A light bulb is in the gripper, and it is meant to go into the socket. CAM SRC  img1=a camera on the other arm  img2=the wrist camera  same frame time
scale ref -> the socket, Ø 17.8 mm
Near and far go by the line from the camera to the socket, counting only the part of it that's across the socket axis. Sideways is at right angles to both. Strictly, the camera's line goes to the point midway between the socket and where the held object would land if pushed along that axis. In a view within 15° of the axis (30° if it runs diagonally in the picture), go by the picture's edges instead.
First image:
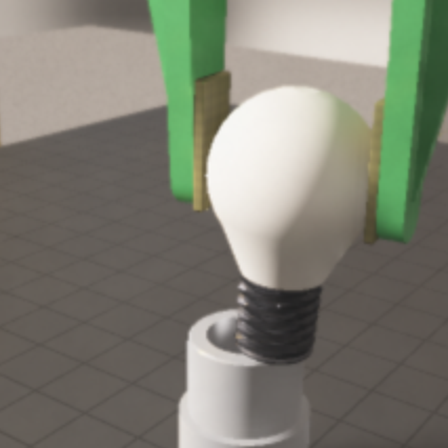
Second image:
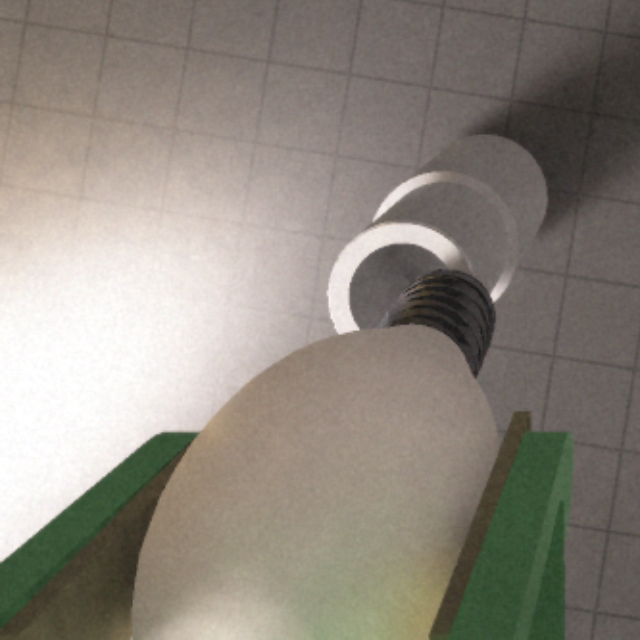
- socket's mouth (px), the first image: (247, 334)
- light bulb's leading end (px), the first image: (273, 345)
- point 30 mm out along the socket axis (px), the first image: (251, 202)
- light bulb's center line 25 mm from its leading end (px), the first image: (287, 234)
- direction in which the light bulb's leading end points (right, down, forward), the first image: [-0.11, 0.92, 0.37]
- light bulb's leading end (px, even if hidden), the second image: (445, 318)
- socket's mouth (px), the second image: (402, 296)
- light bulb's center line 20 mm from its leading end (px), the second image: (399, 401)
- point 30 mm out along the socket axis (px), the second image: (289, 432)
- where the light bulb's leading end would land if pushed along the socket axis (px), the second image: (447, 315)
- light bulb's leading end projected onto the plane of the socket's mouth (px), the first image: (273, 349)

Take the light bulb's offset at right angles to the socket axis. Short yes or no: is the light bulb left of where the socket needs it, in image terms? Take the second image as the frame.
No

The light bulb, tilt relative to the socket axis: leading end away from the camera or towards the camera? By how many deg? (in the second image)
3.4 deg away

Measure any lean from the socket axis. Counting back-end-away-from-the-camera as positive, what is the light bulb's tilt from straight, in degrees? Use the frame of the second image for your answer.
-3.4 degrees

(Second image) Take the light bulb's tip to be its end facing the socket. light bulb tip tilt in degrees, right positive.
-2.7

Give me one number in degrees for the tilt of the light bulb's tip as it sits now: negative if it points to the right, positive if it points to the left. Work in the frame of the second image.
+2.7°
